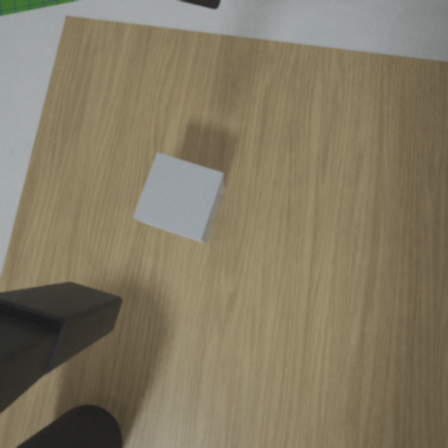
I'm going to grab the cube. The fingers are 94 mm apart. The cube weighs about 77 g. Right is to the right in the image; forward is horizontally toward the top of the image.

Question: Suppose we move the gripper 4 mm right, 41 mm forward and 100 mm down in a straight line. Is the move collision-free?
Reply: No
